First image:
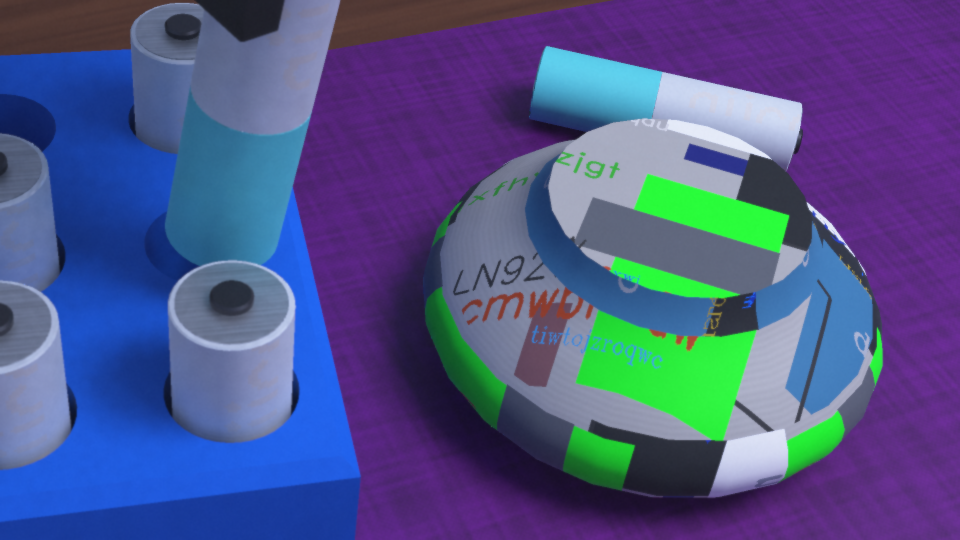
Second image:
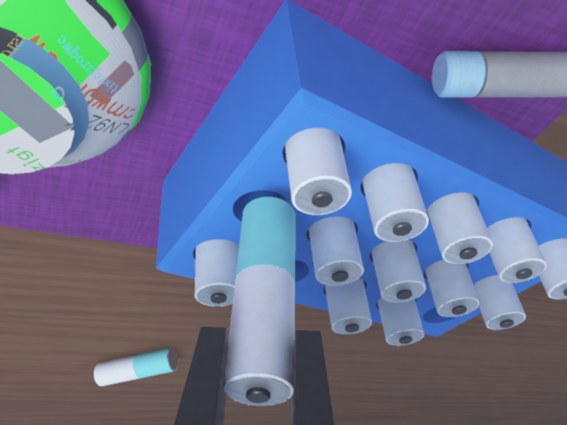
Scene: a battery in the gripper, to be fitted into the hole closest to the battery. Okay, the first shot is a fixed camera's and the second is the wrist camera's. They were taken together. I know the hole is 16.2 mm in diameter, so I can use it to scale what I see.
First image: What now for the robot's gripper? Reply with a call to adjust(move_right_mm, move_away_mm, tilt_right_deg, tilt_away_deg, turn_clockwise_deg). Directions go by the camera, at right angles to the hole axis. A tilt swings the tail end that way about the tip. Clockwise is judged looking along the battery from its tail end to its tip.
adjust(-1.9, 5.6, -9, 1, 0)
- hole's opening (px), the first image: (206, 242)
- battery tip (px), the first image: (221, 233)
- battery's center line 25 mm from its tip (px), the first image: (255, 80)
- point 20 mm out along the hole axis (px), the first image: (204, 124)
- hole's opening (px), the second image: (260, 208)
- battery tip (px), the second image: (269, 214)
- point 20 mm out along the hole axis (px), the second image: (265, 267)
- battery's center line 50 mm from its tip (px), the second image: (258, 392)
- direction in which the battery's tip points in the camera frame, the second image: [0.02, -0.71, 0.70]
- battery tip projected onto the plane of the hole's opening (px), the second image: (267, 195)
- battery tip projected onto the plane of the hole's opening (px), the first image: (221, 271)
